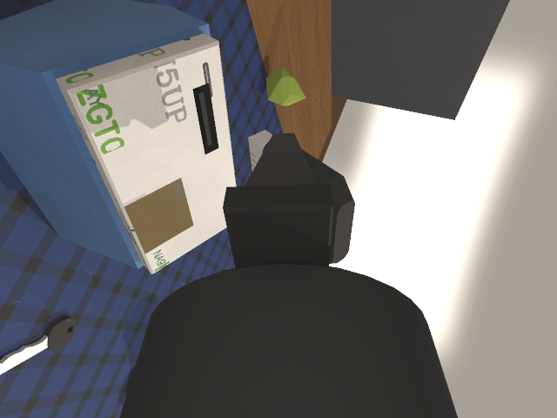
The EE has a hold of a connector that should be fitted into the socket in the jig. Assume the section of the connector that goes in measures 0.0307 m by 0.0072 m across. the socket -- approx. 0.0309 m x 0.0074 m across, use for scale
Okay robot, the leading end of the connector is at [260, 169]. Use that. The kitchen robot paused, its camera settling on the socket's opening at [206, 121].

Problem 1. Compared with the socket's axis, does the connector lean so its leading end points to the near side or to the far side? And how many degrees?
Far side, 6°
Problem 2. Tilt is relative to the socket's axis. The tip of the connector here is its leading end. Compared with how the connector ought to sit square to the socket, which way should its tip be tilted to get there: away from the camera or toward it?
Toward it
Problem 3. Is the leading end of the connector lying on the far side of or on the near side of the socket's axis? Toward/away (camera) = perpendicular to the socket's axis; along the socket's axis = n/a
Far side
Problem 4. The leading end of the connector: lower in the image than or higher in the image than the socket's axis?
Lower
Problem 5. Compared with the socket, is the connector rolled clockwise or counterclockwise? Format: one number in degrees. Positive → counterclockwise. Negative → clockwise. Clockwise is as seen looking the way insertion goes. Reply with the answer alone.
0
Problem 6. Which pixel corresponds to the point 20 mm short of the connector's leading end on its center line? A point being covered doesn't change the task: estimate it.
[293, 195]
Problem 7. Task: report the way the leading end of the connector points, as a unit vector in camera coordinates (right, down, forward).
[-0.61, -0.52, 0.60]
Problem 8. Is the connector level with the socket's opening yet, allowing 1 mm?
No
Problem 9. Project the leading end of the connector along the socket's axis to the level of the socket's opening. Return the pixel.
[208, 131]
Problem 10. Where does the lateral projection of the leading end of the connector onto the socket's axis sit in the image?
[259, 158]
